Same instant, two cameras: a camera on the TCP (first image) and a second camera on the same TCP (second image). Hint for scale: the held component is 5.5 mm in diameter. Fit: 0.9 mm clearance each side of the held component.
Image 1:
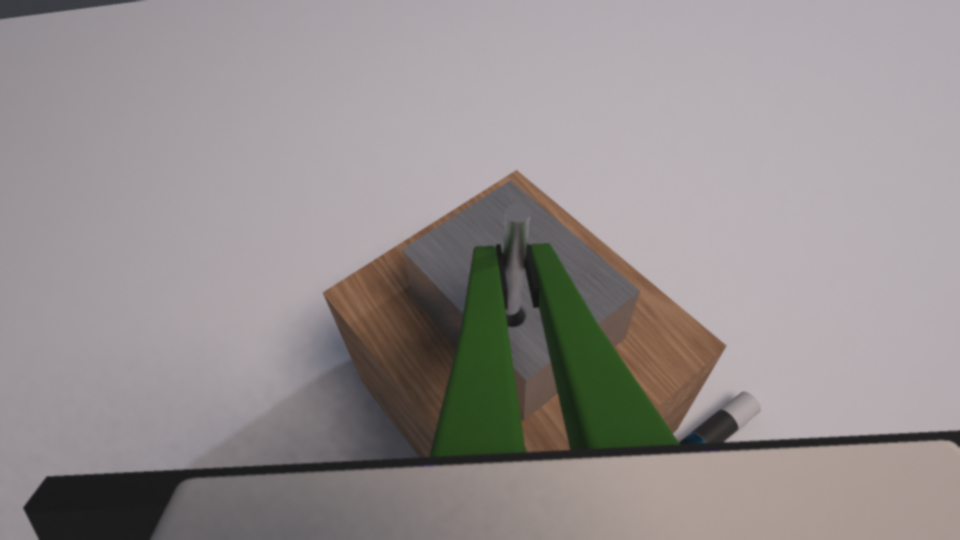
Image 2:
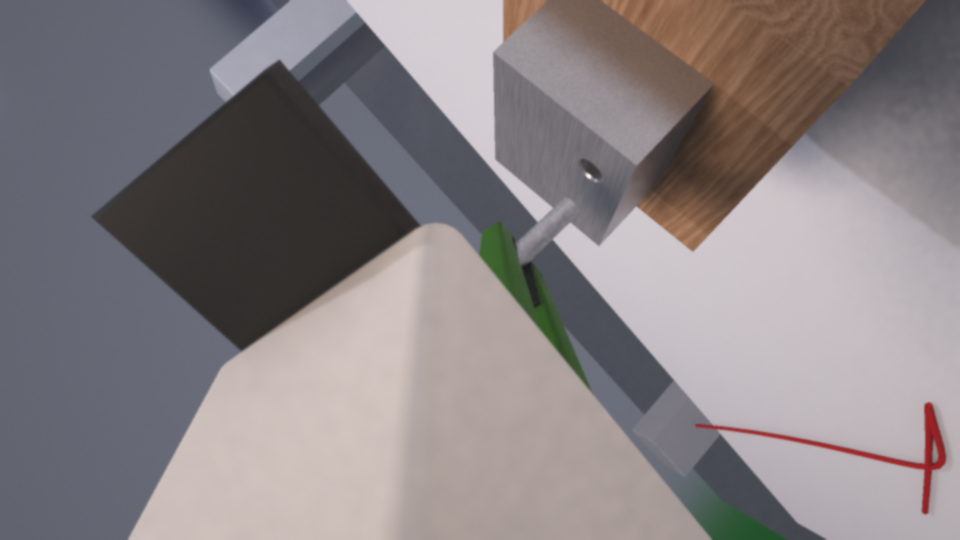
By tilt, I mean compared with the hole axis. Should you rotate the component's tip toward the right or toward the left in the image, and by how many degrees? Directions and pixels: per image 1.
Toward the right, 3°

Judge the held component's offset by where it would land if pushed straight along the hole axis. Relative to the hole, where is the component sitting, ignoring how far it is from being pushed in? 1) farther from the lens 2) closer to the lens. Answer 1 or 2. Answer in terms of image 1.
2

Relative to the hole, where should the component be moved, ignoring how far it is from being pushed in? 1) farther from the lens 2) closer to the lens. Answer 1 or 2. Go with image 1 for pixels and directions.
1

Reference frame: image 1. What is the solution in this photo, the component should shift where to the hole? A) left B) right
B

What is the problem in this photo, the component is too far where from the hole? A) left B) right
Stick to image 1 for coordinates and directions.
A
